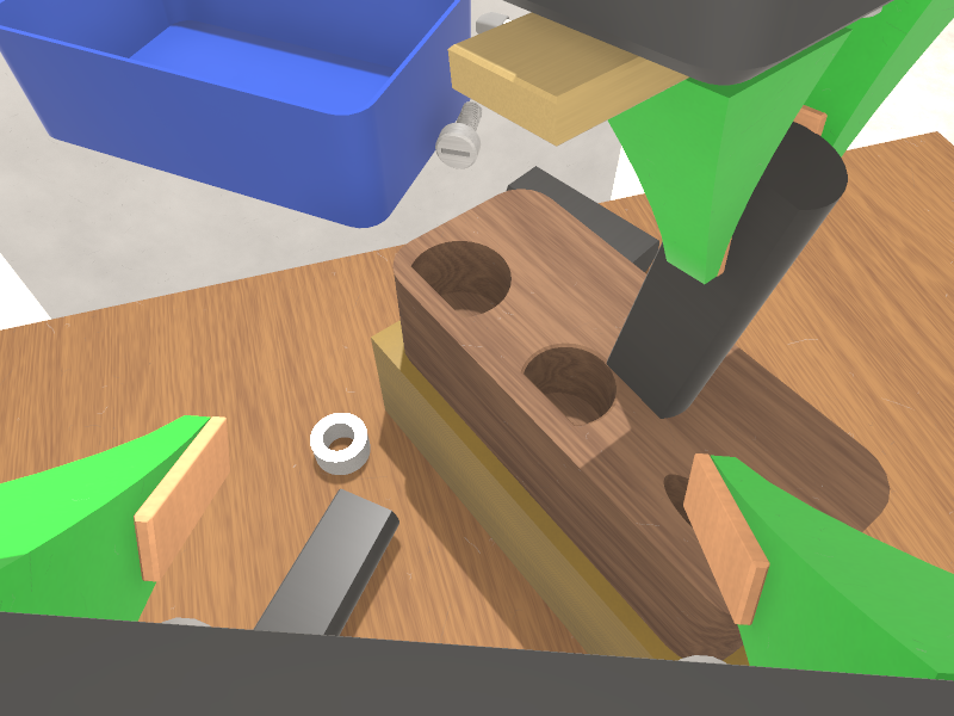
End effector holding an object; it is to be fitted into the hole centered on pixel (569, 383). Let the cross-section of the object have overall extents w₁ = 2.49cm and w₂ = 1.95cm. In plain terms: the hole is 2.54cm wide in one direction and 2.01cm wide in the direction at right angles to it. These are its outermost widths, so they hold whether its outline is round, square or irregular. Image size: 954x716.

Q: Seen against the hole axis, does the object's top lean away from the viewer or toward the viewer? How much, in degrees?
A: Toward, 1.3 degrees
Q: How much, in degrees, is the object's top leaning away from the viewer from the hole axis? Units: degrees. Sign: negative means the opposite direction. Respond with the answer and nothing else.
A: -1.3
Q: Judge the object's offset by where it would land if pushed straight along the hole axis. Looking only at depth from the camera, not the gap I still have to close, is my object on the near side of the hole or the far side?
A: It's on the far side.
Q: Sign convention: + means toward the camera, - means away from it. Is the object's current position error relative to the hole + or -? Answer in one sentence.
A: The error is -.
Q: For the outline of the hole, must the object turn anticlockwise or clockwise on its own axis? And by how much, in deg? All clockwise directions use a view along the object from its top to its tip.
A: 0.0 degrees
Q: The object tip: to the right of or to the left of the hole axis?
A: Right
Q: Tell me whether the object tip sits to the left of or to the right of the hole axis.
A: Right
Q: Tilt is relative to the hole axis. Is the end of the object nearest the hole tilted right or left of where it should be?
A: left
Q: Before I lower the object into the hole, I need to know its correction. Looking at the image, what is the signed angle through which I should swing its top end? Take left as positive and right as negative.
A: 6.0°
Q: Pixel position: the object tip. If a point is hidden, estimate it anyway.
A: (650, 377)
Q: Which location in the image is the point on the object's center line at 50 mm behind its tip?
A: (723, 252)
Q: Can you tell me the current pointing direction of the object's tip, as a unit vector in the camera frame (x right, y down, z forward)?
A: [-0.09, 0.54, 0.84]
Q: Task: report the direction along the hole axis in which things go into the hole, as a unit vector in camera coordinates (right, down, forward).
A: [0.00, 0.59, 0.81]
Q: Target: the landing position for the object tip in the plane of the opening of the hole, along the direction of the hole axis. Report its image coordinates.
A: (649, 380)
